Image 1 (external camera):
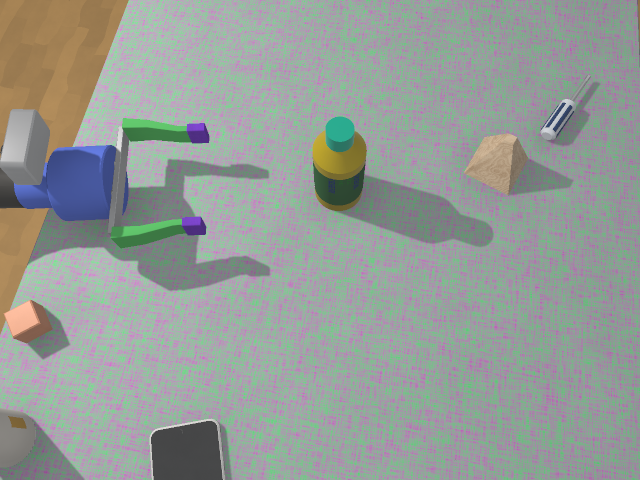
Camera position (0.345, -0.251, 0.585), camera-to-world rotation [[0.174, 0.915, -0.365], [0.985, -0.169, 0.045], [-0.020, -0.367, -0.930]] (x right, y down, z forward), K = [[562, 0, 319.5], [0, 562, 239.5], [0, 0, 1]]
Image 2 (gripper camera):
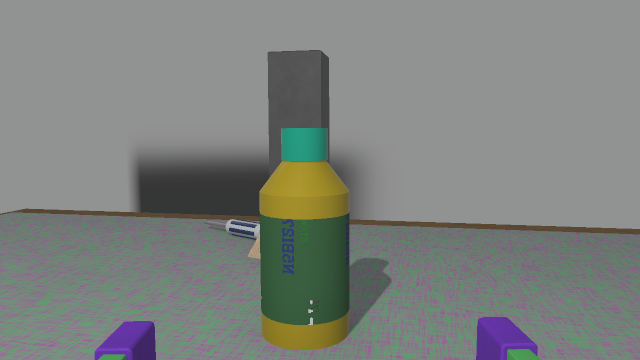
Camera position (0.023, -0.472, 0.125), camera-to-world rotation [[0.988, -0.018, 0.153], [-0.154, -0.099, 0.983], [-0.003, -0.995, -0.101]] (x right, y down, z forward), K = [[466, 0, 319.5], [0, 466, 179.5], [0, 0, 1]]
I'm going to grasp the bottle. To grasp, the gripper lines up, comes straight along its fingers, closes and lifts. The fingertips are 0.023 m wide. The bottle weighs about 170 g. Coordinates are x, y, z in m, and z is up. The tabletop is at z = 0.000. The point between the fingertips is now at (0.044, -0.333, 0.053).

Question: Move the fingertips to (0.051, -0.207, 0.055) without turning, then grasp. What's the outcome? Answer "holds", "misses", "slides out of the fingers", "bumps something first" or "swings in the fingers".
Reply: slides out of the fingers

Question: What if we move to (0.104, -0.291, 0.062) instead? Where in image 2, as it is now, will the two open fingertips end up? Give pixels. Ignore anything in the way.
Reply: (323, 281) and (560, 279)

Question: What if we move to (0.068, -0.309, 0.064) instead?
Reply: (235, 296) and (506, 294)

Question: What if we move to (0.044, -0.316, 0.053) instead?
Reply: (165, 338) and (452, 334)
